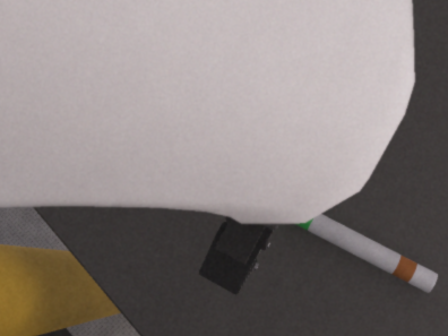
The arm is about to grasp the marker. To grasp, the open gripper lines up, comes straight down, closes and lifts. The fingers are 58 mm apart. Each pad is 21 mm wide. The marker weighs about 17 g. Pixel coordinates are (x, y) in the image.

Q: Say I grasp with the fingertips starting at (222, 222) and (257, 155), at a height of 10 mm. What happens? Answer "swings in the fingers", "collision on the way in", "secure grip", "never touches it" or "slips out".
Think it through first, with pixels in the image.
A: Way in: clear.
Between the pads: nothing. They close 9 mm to the side of it.
Answer: never touches it
